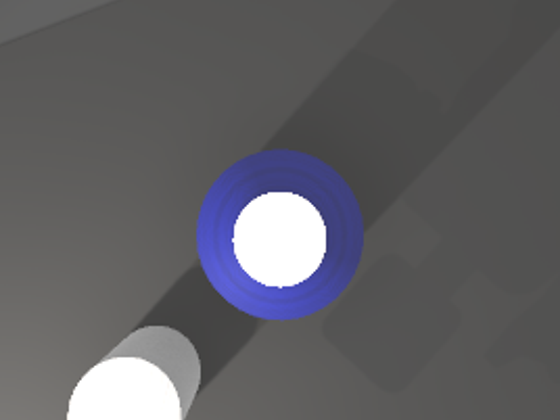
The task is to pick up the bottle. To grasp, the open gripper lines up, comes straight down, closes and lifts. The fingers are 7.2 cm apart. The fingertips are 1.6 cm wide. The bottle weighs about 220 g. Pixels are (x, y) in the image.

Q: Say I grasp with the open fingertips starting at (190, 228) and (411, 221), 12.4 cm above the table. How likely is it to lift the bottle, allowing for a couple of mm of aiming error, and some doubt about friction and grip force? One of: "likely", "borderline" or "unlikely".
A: likely
